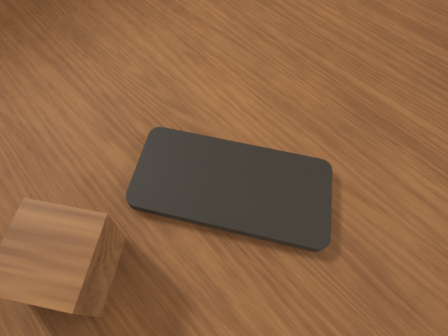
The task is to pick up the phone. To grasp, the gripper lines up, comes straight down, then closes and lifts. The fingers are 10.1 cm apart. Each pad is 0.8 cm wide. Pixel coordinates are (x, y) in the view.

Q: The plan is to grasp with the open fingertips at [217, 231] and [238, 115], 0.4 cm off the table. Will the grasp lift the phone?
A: Yes.
